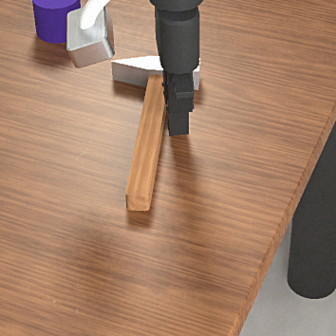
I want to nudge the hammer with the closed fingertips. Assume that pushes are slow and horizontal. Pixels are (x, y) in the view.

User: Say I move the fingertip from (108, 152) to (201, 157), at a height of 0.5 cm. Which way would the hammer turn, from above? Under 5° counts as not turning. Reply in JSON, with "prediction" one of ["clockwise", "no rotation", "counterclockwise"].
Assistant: {"prediction": "counterclockwise"}
